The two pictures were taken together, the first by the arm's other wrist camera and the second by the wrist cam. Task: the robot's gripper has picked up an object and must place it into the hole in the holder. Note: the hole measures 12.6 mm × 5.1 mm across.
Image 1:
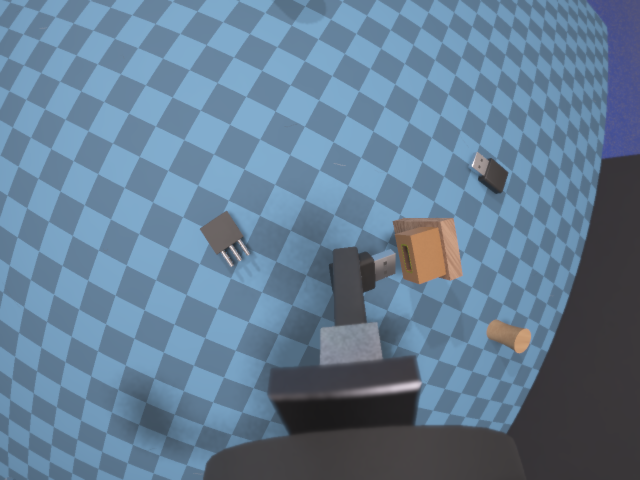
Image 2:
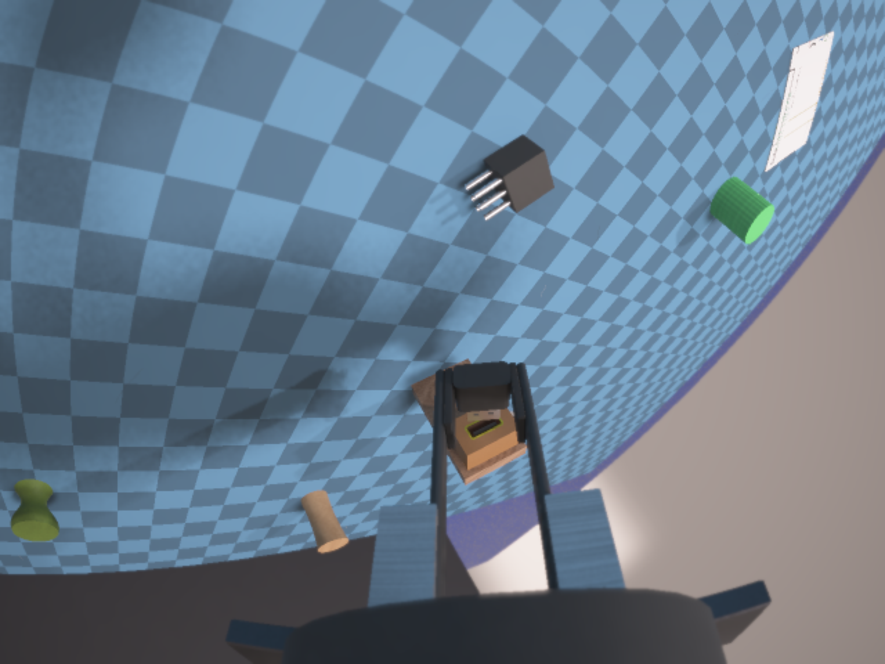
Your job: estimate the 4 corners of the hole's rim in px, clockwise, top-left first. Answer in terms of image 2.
(466, 427), (495, 412), (501, 423), (472, 438)

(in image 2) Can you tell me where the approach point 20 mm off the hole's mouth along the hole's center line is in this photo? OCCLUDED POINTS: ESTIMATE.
(484, 400)

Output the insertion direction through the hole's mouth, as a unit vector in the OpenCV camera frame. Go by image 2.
[0.05, 0.61, 0.79]

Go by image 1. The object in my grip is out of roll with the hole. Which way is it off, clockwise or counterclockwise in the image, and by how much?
Clockwise, by 26°.

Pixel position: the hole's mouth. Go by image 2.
(484, 425)

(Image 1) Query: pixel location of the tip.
(393, 261)

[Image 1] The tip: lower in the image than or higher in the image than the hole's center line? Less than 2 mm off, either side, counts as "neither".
neither

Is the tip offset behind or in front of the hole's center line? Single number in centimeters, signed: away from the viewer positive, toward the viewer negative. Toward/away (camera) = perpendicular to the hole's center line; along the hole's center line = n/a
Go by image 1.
0.1

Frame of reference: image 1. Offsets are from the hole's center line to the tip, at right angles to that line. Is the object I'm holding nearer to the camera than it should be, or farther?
It's farther than it should be.

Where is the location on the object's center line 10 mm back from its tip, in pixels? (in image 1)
(374, 268)

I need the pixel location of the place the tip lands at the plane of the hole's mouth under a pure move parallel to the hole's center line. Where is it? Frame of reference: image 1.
(405, 257)

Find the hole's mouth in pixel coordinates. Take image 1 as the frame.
(406, 258)

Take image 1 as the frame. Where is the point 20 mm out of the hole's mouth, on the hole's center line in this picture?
(368, 270)

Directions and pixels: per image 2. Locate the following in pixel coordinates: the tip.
(483, 414)

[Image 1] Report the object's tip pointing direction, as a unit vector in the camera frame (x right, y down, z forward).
[0.92, -0.29, 0.26]

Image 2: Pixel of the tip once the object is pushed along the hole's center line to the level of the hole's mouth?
(483, 422)

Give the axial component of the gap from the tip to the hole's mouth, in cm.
0.7

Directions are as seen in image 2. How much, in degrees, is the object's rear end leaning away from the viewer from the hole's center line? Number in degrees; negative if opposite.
-3

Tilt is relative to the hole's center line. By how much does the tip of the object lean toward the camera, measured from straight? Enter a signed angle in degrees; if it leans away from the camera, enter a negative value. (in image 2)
-3°

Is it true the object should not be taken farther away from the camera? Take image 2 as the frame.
Yes
